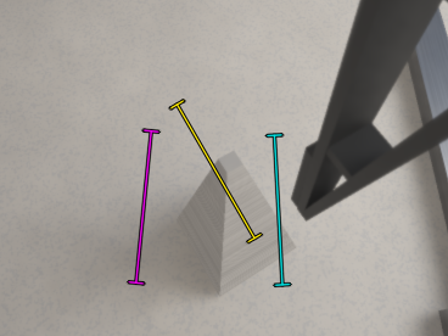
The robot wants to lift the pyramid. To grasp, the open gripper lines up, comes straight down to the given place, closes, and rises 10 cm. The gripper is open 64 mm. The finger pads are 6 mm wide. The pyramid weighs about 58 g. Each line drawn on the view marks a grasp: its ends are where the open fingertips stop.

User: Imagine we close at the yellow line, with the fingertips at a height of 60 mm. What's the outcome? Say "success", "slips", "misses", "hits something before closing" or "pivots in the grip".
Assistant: success
